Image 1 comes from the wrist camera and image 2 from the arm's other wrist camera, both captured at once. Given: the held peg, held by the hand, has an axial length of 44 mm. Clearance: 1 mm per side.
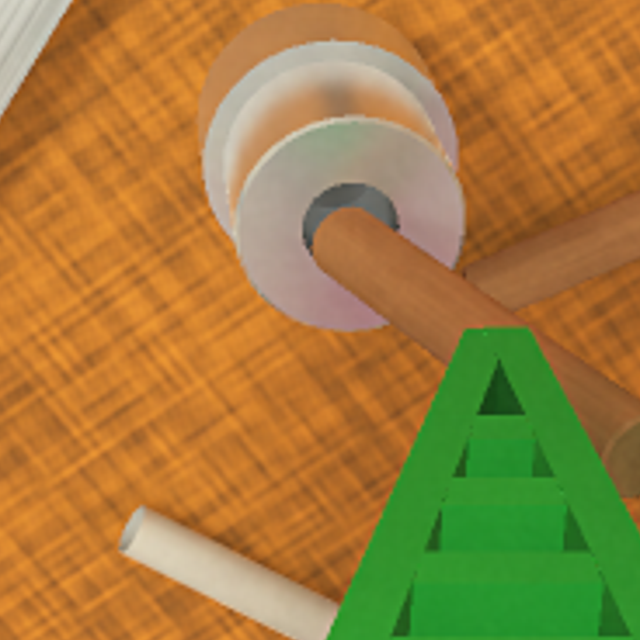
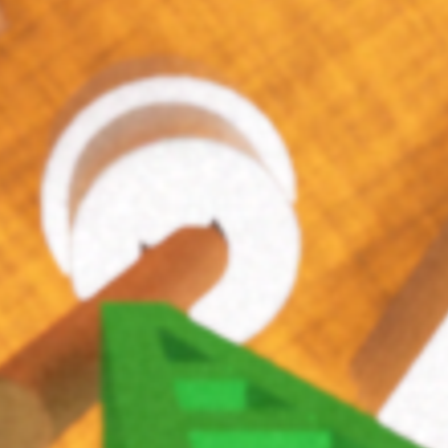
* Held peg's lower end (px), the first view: [343, 240]
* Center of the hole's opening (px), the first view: [350, 227]
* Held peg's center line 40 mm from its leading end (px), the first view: [612, 436]
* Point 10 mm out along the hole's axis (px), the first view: [363, 270]
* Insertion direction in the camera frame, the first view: [0.00, -0.36, 0.93]
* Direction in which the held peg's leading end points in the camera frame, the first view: [-0.38, -0.35, 0.86]
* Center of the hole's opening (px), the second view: [183, 251]
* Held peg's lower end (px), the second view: [196, 256]
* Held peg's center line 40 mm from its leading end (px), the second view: [23, 407]
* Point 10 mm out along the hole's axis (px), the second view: [194, 284]
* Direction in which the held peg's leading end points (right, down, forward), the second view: [0.41, -0.29, 0.87]
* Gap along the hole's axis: 2.4 mm
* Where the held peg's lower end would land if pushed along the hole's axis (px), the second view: [193, 248]
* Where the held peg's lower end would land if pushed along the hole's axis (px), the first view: [340, 230]
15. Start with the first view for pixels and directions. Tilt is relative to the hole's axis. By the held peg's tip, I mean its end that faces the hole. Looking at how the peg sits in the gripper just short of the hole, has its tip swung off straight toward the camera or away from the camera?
Its tip has swung 8° toward the camera.
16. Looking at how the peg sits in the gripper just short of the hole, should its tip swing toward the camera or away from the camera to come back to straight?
Its tip should swing 8° away from the camera.
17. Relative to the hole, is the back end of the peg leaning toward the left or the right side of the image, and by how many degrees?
Toward the right side, 21 degrees
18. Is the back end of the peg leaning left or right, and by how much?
Right, 21°
